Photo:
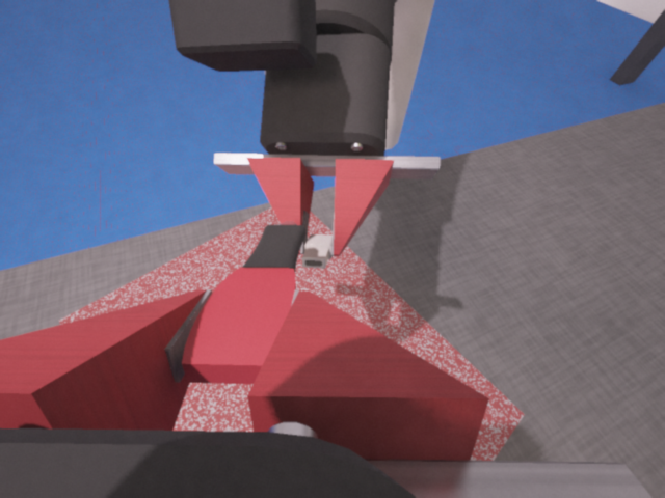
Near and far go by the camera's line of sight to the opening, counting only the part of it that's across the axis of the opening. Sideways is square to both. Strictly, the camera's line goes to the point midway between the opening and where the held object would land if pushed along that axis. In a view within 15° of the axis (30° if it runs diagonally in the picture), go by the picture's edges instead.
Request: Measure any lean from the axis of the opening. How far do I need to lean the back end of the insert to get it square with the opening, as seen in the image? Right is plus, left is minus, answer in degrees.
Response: -6°
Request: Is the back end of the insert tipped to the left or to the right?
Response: right
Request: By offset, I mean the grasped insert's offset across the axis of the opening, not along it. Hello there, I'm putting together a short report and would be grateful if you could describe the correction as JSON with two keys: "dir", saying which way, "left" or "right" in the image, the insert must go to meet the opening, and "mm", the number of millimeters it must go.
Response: {"dir": "right", "mm": 18}
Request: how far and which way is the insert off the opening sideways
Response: 18 mm left
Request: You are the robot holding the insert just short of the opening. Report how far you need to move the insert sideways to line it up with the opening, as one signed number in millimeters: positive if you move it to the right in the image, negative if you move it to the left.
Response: +18 mm
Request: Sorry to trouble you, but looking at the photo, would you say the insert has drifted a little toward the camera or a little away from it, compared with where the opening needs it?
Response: toward
